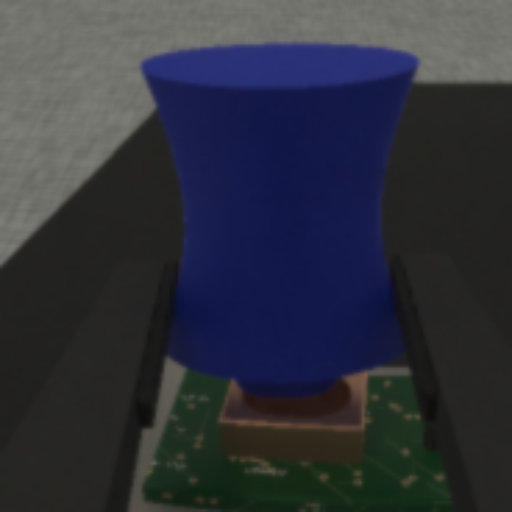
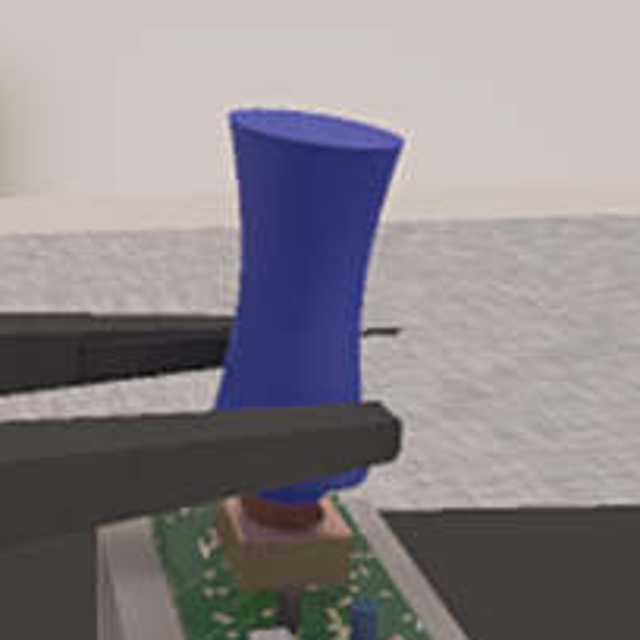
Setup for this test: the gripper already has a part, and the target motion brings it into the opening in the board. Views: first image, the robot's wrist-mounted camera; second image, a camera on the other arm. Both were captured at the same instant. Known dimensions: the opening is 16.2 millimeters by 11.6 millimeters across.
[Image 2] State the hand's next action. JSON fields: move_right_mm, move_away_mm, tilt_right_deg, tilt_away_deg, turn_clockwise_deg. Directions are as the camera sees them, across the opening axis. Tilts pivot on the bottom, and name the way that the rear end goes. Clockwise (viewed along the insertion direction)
{"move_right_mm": -0.1, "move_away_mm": -1.7, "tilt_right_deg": -1, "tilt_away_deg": 0, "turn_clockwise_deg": 7}

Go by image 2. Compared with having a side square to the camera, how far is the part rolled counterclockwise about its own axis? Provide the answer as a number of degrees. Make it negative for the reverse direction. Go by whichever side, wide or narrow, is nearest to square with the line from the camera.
23
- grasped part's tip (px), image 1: (286, 376)
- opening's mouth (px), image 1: (296, 392)
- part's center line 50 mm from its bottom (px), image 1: (279, 66)
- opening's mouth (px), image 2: (281, 505)
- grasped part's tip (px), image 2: (283, 483)
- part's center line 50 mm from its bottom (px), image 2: (312, 129)
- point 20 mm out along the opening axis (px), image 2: (288, 372)
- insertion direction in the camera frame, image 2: [-0.05, 0.94, 0.33]
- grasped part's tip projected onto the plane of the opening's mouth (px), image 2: (282, 500)
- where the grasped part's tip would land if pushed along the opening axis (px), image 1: (286, 389)
